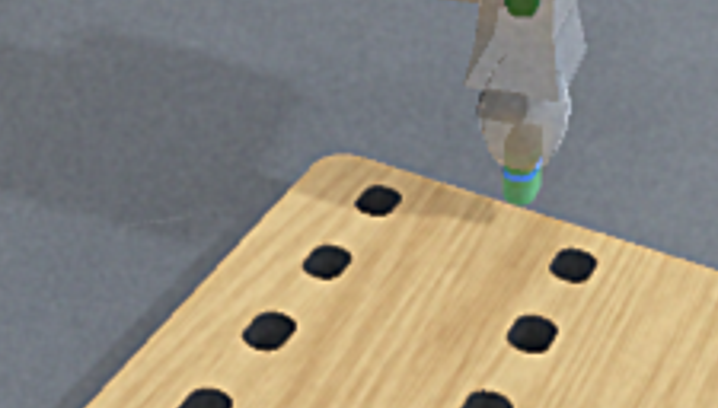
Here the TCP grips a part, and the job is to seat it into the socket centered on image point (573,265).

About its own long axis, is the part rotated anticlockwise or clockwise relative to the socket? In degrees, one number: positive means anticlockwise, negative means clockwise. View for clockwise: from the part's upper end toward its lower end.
2
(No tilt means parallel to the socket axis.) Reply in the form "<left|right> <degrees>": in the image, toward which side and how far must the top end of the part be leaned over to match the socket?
right 8
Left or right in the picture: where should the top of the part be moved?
Right
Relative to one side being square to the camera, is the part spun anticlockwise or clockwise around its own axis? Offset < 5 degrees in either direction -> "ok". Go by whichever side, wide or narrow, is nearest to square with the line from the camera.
clockwise
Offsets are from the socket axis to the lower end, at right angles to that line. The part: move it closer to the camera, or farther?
Closer
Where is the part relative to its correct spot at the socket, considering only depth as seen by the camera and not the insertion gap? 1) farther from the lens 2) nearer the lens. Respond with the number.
1
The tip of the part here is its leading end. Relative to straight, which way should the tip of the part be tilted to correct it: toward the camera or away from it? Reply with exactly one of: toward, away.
toward
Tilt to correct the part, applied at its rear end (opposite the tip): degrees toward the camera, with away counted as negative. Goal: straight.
-6°
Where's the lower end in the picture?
(522, 190)
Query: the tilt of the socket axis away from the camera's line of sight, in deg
57
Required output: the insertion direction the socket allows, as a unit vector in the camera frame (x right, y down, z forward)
[-0.04, 0.87, 0.50]
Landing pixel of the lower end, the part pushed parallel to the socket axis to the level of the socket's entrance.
(515, 220)
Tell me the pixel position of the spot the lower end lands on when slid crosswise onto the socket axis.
(580, 234)
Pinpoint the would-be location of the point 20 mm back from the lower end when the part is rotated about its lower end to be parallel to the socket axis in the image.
(544, 82)
